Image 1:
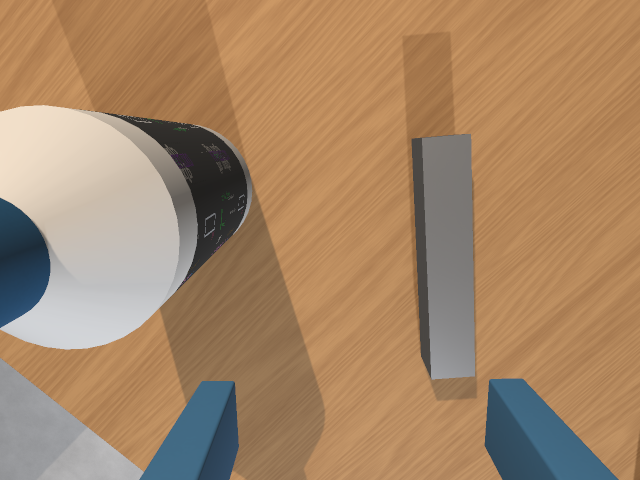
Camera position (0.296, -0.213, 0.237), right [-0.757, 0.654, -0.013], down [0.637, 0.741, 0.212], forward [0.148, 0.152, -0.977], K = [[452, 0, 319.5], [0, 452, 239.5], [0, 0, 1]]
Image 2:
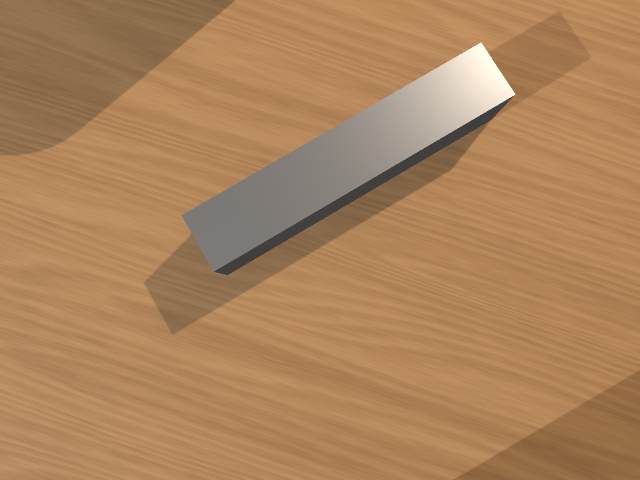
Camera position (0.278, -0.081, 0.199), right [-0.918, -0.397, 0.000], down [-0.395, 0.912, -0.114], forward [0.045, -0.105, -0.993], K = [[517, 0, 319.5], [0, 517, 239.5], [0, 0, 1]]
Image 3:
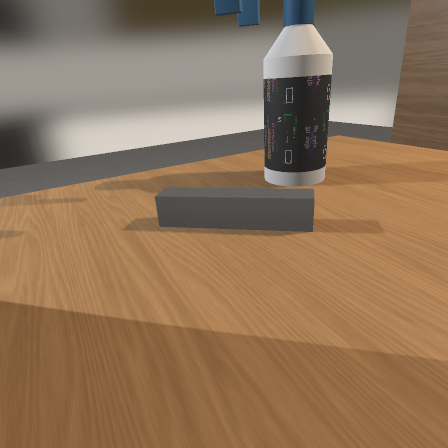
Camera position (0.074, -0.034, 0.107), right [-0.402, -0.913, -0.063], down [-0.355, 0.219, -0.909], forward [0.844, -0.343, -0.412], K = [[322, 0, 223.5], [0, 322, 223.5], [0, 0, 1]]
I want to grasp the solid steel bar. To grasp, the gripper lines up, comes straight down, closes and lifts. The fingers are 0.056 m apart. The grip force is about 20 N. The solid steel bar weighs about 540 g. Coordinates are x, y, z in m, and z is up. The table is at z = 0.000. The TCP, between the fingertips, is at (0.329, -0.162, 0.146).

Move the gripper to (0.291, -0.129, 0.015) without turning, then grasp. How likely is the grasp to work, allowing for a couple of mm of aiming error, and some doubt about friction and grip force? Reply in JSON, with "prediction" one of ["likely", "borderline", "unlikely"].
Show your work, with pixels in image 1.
Open fingertips: (385, 264) and (496, 262)
Their height above the table: 0.015 m
Way in: clear.
The fingers overlap it by 0.011 m from their tips.
Width at the pads: 0.022 m
Once gripped, the pads press on it head-on.
Weight: about 540 g
Center of mass: (443, 257), 0.003 m horizontally from the middle of where it's gripped
The pads can hold that.
Answer: {"prediction": "likely"}
